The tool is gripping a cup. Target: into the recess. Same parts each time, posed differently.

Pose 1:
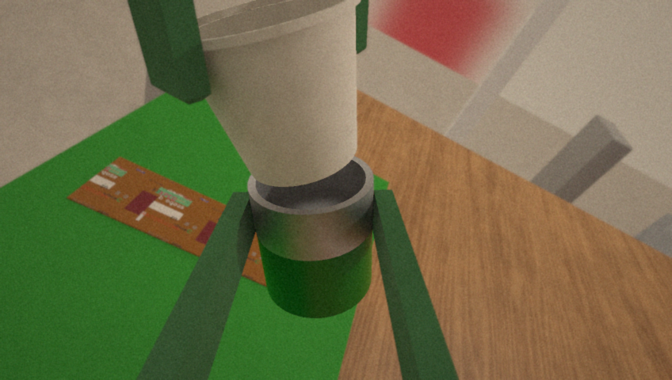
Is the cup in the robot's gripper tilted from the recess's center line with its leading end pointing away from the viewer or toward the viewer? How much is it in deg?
1.9° away

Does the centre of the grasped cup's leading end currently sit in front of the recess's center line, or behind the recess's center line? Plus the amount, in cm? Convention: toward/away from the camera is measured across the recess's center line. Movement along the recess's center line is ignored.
0.2 cm in front

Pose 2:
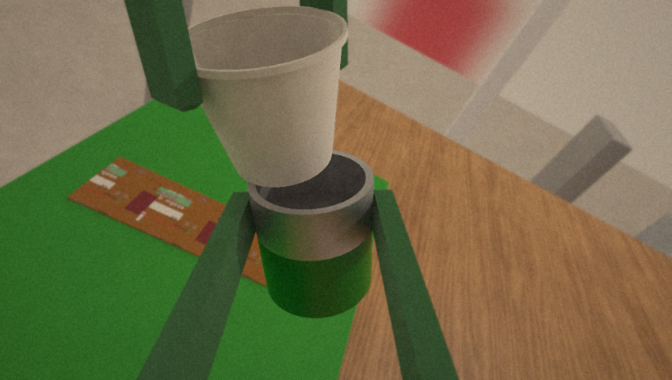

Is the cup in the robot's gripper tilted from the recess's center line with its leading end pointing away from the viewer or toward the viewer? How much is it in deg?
8.8° away

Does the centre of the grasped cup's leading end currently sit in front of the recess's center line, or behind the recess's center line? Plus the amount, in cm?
1.2 cm behind

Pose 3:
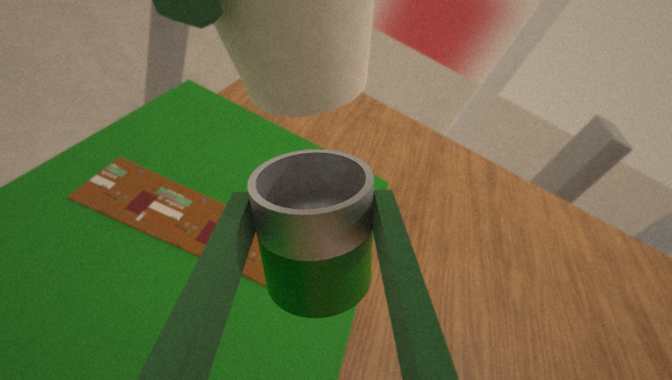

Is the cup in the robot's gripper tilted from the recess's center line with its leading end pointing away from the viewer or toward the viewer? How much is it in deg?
10.5° away

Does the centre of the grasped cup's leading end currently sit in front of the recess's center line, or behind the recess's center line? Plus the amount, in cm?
0.2 cm behind

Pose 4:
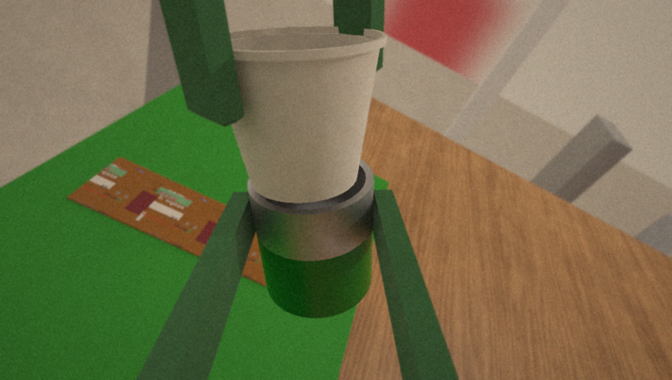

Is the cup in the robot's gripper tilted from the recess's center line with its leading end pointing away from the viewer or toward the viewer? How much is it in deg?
3.1° toward

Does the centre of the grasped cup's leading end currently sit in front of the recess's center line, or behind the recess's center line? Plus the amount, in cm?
0.2 cm in front

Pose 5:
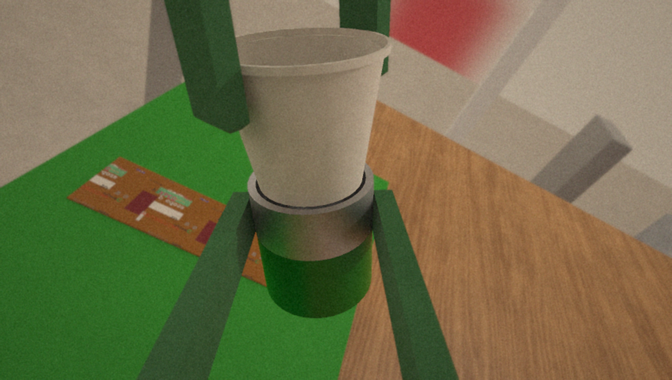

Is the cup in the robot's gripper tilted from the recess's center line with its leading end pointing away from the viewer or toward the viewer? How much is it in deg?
0.0°

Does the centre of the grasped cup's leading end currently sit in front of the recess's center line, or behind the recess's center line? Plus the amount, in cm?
0.0 cm

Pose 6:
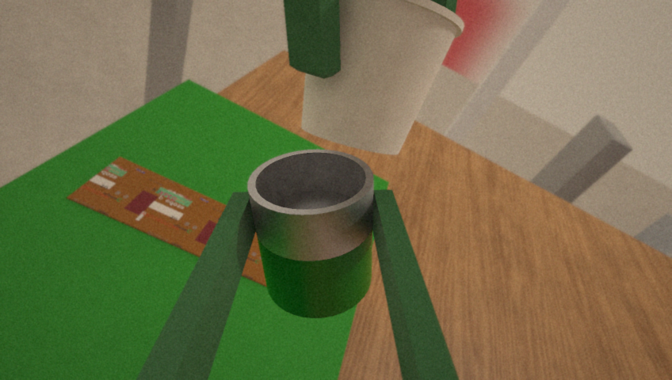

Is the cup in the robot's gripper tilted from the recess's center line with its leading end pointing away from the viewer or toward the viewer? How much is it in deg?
17.1° toward

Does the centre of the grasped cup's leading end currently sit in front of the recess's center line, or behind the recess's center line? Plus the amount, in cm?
1.0 cm behind

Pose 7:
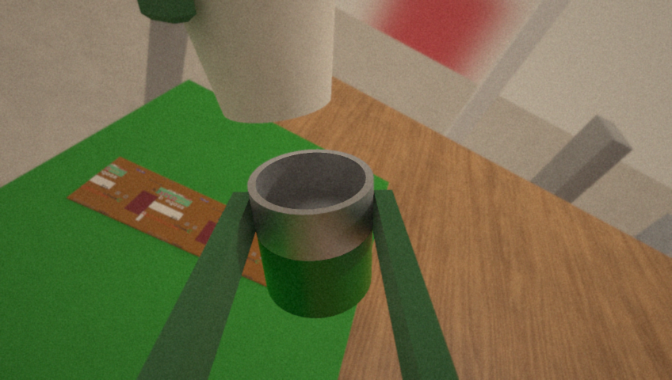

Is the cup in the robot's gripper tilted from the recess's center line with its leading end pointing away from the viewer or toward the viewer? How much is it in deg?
1.8° toward

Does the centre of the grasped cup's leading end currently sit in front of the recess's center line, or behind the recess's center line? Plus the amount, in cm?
1.0 cm behind

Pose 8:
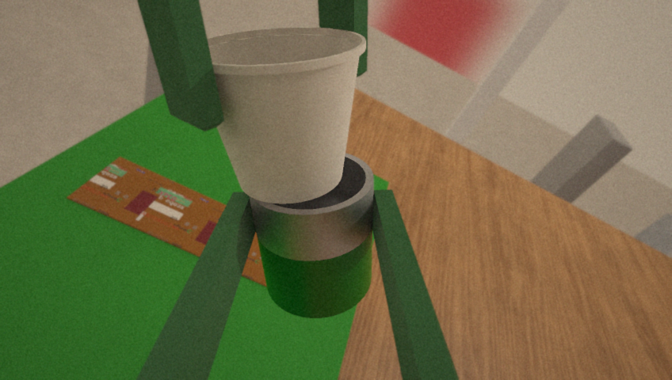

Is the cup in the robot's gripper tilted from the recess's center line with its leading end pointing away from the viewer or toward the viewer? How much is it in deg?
0.0°

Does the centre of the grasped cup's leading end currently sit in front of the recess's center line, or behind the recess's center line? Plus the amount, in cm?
0.3 cm behind
